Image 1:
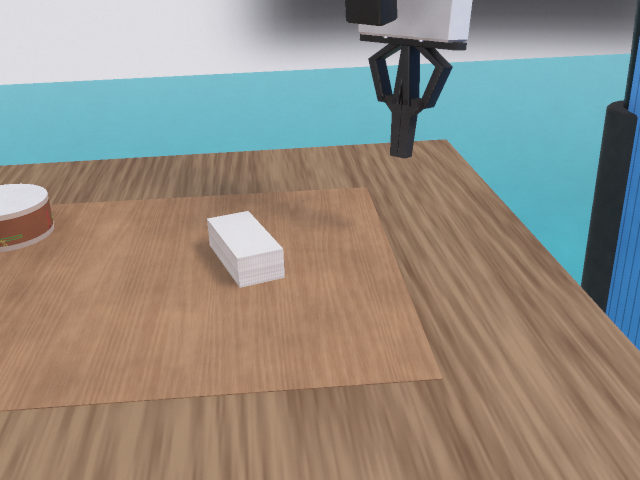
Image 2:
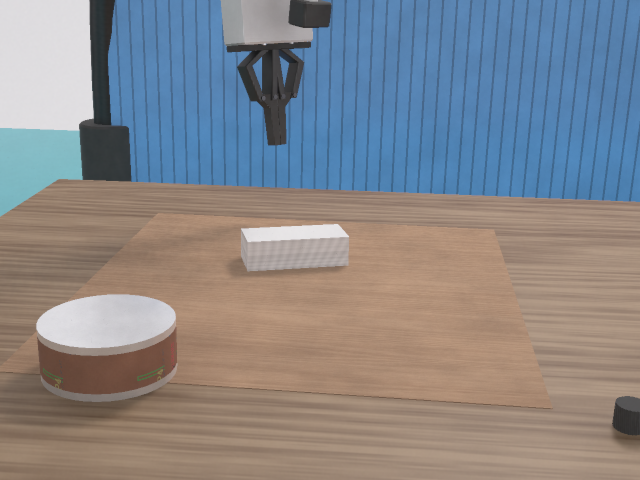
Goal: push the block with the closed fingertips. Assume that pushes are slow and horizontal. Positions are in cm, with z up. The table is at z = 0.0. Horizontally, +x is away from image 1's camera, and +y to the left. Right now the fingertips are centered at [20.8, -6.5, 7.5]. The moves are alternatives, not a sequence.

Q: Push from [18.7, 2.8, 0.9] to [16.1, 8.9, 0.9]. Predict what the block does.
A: It slides, and turns counterclockwise by about 40° (seen from above).

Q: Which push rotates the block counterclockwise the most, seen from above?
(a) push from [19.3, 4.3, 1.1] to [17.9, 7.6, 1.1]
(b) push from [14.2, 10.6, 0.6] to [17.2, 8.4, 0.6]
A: (a)

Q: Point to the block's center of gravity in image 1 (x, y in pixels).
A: [244, 246]

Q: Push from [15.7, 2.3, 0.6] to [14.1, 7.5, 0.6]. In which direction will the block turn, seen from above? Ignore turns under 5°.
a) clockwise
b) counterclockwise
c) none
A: a

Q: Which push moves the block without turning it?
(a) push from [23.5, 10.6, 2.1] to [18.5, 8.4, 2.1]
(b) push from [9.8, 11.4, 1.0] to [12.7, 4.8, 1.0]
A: (a)

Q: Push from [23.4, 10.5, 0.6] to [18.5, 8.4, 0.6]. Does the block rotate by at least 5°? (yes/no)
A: no

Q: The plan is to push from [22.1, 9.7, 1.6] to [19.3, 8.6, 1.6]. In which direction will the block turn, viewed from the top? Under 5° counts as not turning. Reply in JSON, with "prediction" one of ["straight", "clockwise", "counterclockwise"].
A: {"prediction": "straight"}

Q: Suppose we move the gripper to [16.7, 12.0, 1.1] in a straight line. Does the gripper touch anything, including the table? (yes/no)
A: yes

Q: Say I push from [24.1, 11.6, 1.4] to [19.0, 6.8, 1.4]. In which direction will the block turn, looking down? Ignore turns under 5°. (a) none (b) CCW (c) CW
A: c

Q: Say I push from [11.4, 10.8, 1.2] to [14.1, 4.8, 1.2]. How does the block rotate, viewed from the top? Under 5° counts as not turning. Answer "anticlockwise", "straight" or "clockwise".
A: anticlockwise

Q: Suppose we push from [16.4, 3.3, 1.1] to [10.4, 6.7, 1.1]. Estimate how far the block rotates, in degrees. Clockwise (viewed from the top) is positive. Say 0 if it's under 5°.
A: 35

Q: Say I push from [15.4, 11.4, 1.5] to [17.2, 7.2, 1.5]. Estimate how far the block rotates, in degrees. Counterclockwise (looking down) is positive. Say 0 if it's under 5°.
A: -32

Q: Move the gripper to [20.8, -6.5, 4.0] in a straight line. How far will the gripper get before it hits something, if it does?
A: All the way

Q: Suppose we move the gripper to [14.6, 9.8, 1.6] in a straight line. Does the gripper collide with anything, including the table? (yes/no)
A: yes
